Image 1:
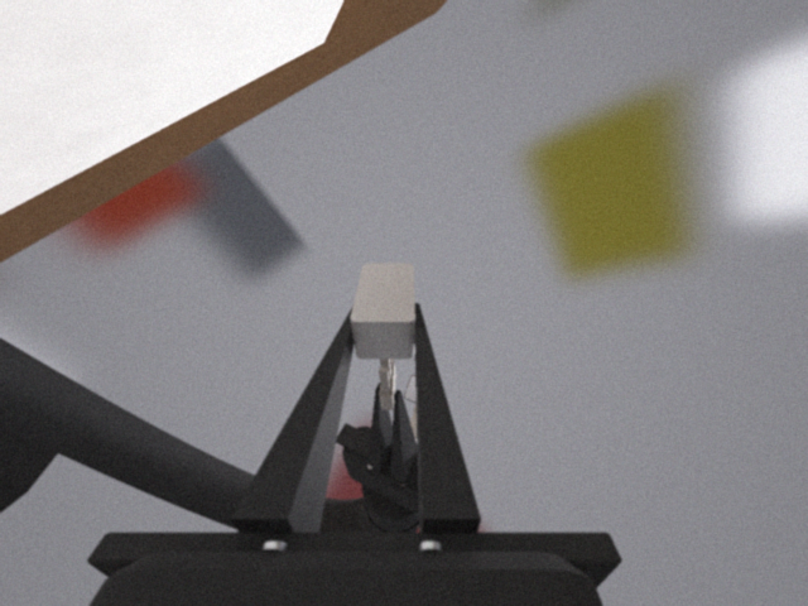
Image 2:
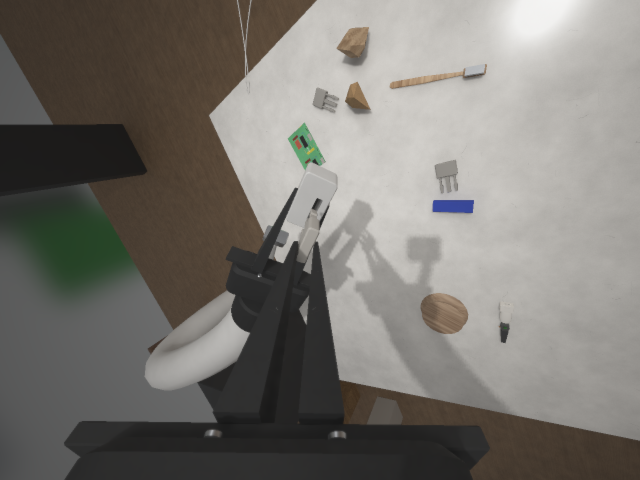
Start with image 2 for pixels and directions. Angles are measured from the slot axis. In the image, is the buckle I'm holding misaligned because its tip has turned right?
No
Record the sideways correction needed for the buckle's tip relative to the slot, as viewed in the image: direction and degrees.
Right, 2°
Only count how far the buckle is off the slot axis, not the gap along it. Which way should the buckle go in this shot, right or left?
It should go right.
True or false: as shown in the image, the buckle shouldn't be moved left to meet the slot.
True
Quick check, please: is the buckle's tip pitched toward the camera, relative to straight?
No
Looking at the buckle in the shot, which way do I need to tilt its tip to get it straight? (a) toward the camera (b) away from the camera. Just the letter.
a
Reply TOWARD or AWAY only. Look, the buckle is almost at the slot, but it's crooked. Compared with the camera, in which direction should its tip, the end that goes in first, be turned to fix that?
TOWARD
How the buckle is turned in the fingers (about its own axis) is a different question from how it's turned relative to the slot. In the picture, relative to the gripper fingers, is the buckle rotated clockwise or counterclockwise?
It's rotated clockwise.
